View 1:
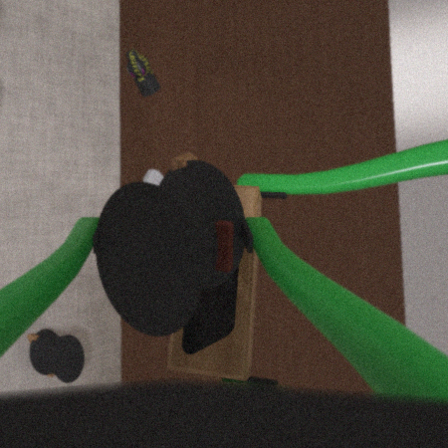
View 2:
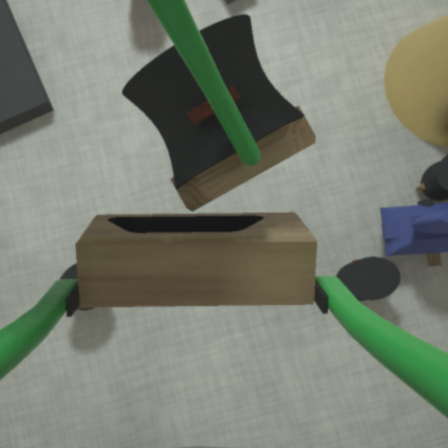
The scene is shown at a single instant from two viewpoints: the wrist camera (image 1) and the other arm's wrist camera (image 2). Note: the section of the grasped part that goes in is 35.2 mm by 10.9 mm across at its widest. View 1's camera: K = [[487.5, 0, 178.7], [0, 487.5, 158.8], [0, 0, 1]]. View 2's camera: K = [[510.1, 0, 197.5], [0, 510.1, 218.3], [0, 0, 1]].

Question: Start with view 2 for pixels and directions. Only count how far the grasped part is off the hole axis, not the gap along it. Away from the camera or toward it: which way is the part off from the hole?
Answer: away
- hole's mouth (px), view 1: (212, 282)

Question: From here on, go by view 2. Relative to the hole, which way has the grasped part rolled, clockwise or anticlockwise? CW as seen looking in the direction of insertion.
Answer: clockwise

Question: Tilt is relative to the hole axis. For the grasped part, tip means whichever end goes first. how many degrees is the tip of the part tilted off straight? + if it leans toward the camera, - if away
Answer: +14°
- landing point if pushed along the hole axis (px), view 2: (252, 221)
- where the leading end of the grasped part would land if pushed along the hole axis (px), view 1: (213, 226)
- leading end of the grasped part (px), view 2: (253, 177)
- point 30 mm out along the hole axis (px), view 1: (192, 271)
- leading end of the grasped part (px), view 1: (207, 218)

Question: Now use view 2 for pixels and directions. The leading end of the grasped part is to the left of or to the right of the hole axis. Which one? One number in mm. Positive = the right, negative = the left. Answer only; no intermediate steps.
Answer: 16
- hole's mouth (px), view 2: (185, 223)
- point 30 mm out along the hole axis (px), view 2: (183, 91)
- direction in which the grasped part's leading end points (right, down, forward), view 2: [0.49, 0.87, 0.01]
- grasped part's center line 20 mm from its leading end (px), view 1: (172, 242)
